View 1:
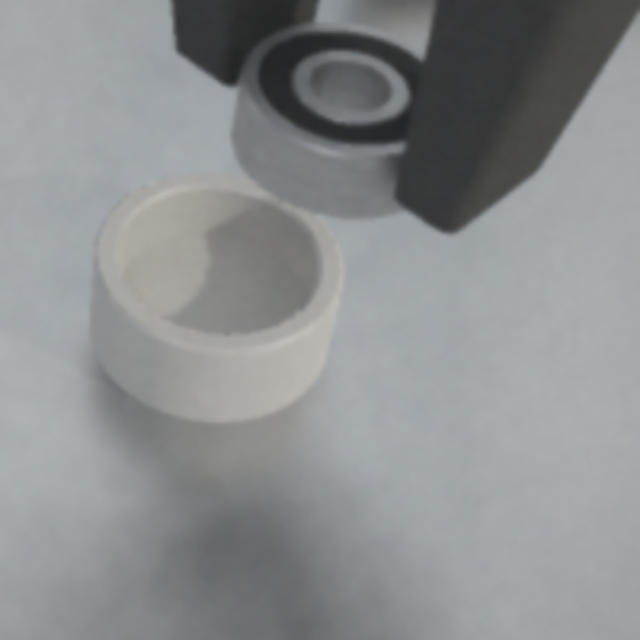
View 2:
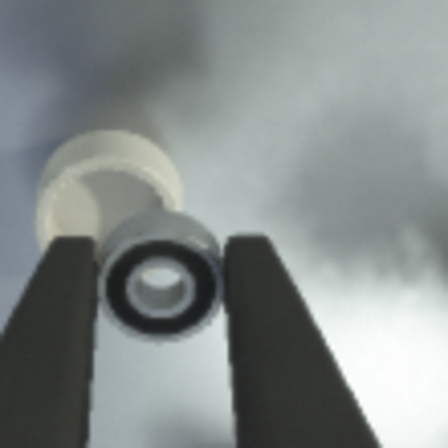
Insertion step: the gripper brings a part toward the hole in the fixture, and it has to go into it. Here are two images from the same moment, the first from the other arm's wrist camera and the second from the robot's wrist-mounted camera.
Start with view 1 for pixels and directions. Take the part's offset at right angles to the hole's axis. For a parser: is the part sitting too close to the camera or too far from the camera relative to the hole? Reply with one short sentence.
It is too close to the camera.

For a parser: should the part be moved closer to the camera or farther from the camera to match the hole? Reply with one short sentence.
It should be moved farther from the camera.

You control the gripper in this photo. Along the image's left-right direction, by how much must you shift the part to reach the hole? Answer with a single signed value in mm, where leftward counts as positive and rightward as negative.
+8.8 mm

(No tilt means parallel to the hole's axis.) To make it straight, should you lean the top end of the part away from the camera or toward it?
toward

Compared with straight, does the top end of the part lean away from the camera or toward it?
away
